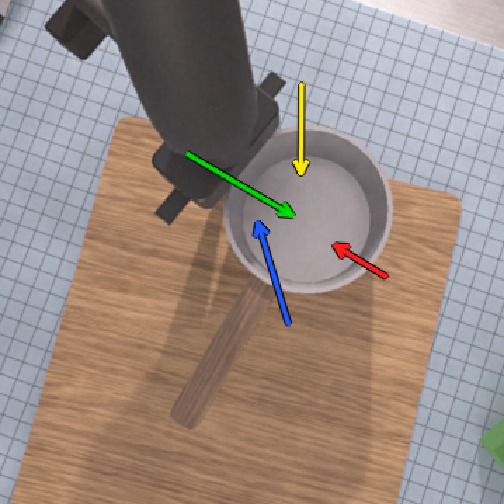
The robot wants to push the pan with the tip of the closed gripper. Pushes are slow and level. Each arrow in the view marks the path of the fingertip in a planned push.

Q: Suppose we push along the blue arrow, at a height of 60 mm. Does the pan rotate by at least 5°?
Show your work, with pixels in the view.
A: The push goes from [288, 323] to [258, 223].
In the view, it goes mostly up.
The center of mass is at [301, 223]. Projected to the push's height, it's at [302, 218].
The push's line passes left of the center of mass.
Pushing up, left of the center of mass, turns it clockwise.
Answer: Yes
